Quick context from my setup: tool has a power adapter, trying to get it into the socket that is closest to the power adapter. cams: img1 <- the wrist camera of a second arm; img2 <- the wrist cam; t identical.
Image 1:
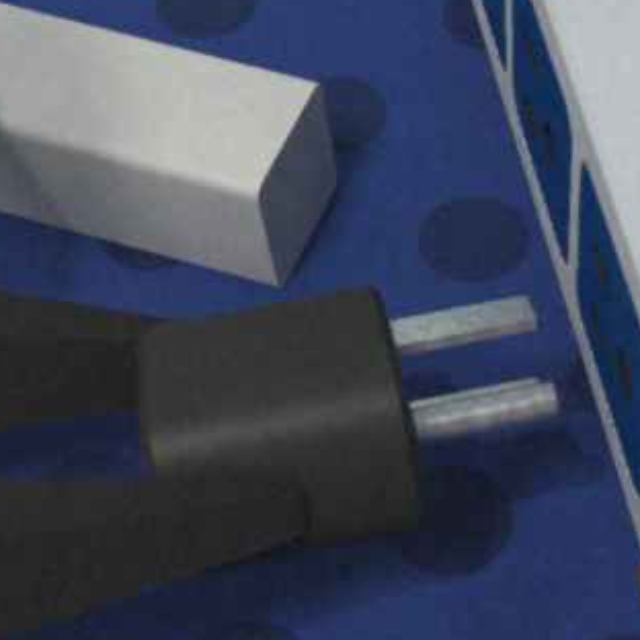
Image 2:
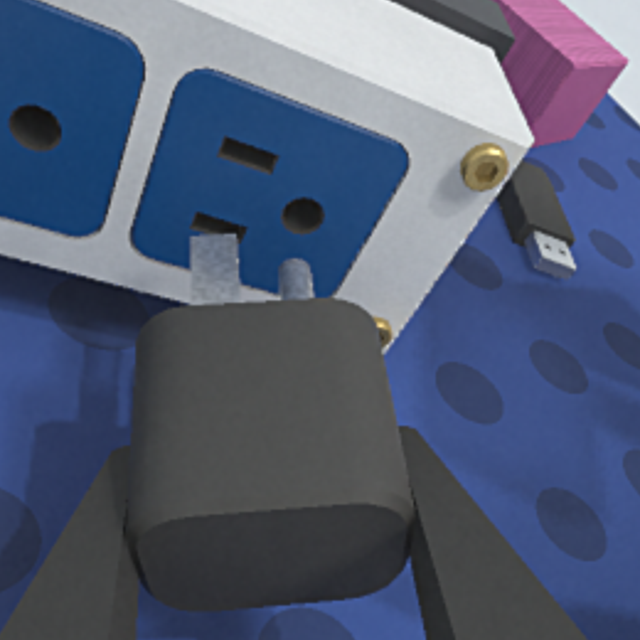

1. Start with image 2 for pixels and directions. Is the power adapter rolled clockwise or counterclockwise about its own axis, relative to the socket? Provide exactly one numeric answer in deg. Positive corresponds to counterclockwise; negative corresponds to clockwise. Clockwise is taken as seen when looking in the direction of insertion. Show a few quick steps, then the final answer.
Across its leading end, its midline runs from [197, 274] to [309, 268]
Matched to the socket, that would run from [199, 256] to [304, 286]
So it's rolled about 24° counterclockwise
So: +24
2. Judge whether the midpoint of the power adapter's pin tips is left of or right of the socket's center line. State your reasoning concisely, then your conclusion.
Leading end at [253, 271], socket at [266, 204]
Gap along the axis ≈ 8.1 mm
Pushed straight in, it lands at [251, 236]
Its miss has a component of 17.9 px left
Scale that way ≈ 6.71 px/mm
Offset = 17.9 / 6.71 = 2.7 mm
So: Left
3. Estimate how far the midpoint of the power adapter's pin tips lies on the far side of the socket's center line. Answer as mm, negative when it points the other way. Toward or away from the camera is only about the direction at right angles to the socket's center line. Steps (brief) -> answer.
Image 2: leading end at [253, 271], socket at [266, 204]
Image 1: leading end at [547, 373], socket at [611, 334]
Let g be the gap along the axis, d the offset away from image 2's camera, and s the offset to the right in image 2
s ≈ -2.7 mm
In image 2 it looks 9.2 mm out along the axis: 0.58 g + 0.82 d + 0.02 s = 9.2
In image 1 it looks 8.9 mm out along the axis: 0.98 g + 0.1 d - 0.16 s = 8.9
Solving: g = 8.1 mm, d = 5.6 mm
So: +5.6
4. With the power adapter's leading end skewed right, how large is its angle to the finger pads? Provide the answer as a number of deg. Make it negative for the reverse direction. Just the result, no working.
0
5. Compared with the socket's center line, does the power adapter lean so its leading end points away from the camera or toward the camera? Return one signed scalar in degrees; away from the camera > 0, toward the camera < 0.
0
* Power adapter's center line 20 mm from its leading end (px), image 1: [391, 405]
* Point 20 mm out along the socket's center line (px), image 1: [453, 365]
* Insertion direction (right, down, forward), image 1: [0.97, -0.20, 0.15]
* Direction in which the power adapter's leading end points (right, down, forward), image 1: [0.97, -0.20, 0.15]
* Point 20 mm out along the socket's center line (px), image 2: [275, 296]
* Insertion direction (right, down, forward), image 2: [-0.11, -0.80, 0.58]
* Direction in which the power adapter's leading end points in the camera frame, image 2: [-0.11, -0.81, 0.58]
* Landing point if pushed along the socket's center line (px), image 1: [609, 361]
